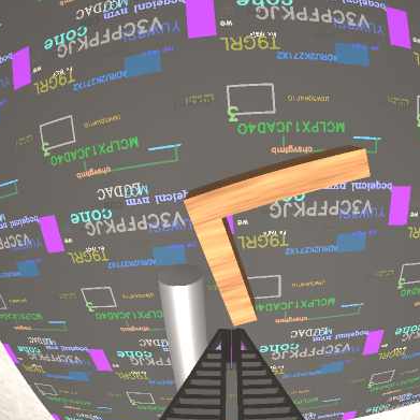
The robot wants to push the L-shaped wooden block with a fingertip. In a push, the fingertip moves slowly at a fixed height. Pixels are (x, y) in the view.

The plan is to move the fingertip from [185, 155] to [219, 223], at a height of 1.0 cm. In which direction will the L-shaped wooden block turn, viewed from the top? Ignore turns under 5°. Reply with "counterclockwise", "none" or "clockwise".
counterclockwise
